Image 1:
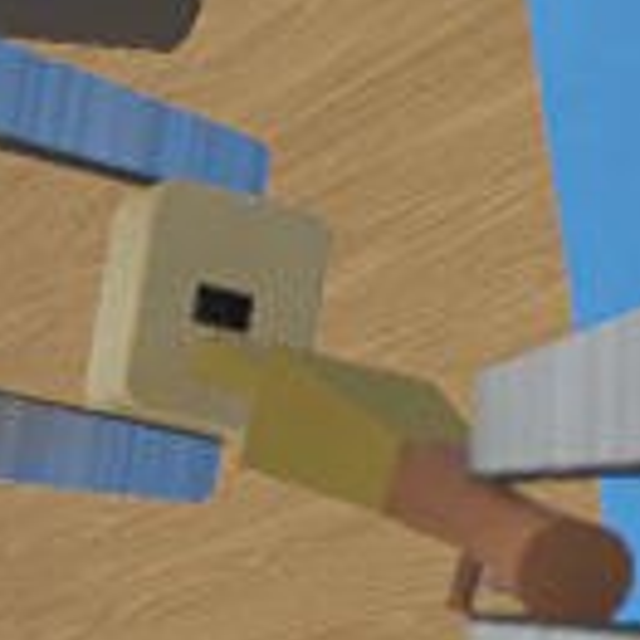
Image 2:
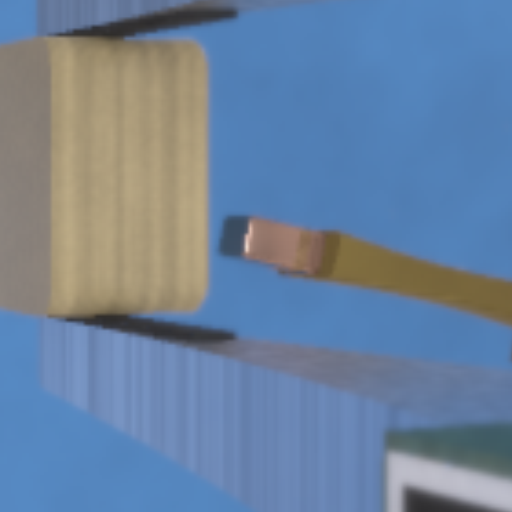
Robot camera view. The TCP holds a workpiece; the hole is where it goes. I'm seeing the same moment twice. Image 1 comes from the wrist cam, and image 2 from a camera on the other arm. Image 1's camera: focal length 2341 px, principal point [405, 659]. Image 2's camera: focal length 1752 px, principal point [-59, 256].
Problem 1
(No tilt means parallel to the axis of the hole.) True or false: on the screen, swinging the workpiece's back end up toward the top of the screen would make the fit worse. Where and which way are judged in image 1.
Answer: False

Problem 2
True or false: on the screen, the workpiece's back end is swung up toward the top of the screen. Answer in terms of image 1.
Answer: False

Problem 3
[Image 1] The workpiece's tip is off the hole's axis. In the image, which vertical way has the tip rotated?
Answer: Up

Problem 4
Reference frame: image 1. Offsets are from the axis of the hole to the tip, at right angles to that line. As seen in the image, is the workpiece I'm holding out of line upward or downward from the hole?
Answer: downward

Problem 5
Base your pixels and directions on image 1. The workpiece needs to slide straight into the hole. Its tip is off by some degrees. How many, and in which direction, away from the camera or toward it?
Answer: 7 degrees, away from the camera.

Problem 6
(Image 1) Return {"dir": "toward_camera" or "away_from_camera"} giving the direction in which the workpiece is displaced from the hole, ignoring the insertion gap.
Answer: {"dir": "toward_camera"}

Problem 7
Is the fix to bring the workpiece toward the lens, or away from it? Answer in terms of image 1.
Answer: Away from the lens, 2.8 mm.

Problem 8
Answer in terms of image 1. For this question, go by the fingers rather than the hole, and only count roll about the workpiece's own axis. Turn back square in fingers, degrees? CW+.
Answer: -11°

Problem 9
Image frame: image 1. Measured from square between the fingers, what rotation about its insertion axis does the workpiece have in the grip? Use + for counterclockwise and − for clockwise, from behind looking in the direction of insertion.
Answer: -11°
